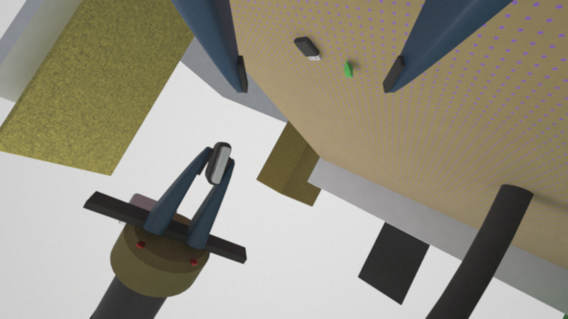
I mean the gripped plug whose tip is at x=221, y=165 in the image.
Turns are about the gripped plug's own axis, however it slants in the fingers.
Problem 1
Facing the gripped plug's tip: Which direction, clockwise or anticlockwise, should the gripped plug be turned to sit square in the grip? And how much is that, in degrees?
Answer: 9° clockwise
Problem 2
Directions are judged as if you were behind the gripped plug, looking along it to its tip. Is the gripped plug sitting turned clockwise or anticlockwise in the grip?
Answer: clockwise
